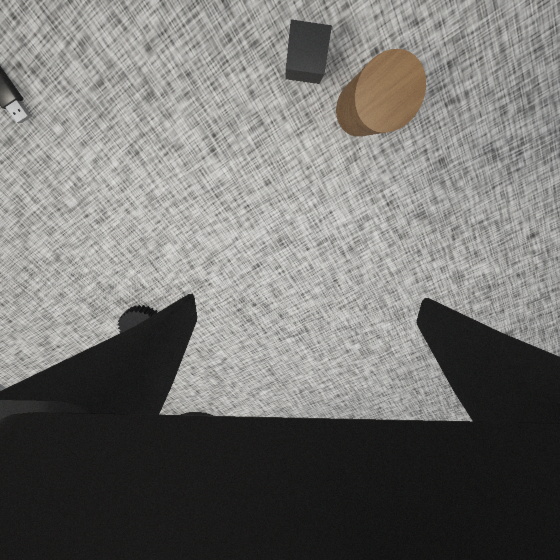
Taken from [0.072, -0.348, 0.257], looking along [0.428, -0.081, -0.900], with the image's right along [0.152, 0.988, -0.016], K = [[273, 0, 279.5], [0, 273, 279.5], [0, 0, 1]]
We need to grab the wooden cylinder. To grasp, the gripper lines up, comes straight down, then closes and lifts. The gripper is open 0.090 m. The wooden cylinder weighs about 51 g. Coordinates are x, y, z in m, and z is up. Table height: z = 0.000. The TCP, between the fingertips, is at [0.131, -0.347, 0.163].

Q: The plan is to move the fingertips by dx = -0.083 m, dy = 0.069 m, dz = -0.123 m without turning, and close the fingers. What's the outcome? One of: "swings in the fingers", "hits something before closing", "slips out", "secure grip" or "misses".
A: secure grip

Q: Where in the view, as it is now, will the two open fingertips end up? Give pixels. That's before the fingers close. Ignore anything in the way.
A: [315, 89] and [452, 90]

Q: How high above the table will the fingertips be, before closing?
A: 0.040 m

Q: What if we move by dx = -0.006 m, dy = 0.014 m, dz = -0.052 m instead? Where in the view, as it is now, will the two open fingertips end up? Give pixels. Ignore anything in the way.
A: [244, 246] and [404, 248]

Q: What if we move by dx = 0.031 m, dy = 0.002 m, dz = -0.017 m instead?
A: [226, 340] and [403, 343]
